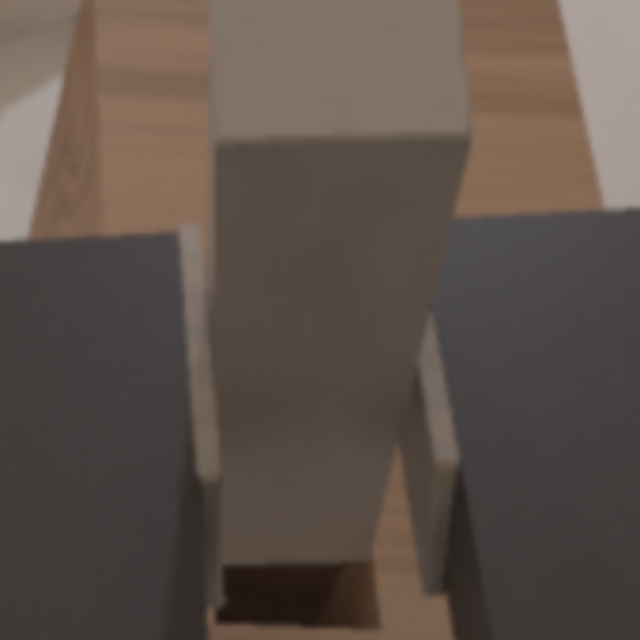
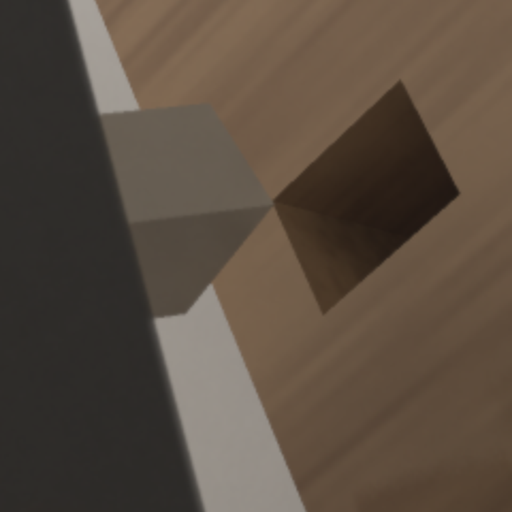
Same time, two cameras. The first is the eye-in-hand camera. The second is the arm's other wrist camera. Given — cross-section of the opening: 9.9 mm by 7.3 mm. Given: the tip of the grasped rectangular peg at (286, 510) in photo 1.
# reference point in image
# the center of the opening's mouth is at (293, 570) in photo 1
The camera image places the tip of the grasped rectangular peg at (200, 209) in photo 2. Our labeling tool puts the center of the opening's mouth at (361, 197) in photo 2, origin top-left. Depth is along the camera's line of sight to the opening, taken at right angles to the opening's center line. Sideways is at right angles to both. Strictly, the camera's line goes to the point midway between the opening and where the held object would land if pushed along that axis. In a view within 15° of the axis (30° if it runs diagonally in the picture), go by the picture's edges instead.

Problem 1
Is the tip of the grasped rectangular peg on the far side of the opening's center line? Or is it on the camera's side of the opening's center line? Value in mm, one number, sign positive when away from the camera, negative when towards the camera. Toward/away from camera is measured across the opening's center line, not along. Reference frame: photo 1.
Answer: -2
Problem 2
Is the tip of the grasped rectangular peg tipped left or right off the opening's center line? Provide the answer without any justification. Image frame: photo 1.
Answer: Right
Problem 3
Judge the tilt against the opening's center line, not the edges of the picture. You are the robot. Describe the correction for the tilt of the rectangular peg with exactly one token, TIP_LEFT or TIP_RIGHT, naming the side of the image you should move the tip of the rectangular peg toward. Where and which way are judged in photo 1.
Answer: TIP_LEFT
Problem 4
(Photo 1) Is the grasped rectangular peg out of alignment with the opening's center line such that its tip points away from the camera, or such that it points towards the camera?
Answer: Away
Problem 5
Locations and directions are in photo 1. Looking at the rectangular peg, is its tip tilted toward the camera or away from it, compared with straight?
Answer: away
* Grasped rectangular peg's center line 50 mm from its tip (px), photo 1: (333, 104)
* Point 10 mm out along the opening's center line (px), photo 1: (333, 485)
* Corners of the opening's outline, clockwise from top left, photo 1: (207, 511), (368, 518), (382, 630), (214, 624)
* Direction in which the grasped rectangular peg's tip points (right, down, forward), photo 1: [0.03, 0.48, 0.88]
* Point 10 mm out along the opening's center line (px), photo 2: (208, 155)
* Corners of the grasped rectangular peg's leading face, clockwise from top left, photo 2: (212, 102), (277, 204), (188, 313), (129, 213)
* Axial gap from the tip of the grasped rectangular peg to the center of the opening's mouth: 9 mm
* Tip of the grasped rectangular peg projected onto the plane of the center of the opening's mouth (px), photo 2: (336, 244)
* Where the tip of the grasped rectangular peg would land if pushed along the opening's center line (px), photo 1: (253, 584)
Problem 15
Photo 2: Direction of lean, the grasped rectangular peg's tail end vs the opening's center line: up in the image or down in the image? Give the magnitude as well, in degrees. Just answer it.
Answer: Down, 17 degrees
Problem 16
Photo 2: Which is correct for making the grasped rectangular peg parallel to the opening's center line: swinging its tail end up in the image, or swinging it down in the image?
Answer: Up
